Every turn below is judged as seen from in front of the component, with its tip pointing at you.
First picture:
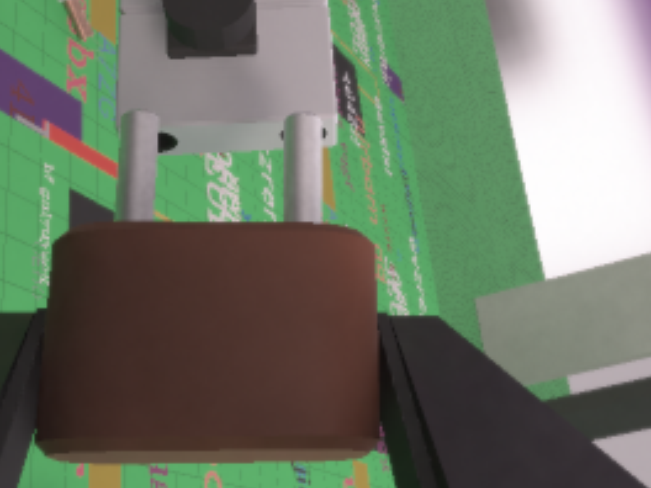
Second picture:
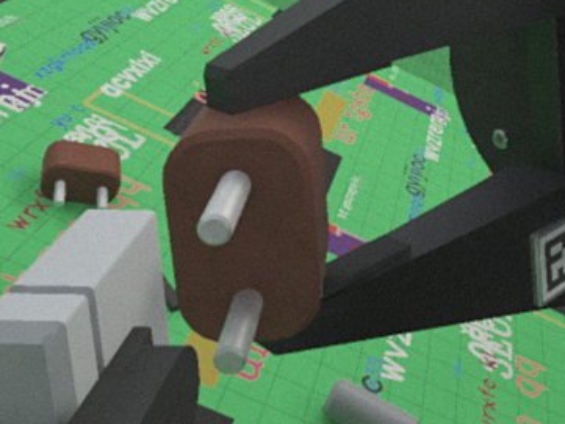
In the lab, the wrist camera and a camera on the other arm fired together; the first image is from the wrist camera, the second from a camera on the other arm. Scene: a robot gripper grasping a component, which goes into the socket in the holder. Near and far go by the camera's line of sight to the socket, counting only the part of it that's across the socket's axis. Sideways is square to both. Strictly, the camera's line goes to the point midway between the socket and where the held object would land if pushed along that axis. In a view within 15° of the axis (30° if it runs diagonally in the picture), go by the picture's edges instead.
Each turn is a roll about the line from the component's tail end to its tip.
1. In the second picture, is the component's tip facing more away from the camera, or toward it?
Toward
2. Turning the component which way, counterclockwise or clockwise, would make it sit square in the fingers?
Counterclockwise
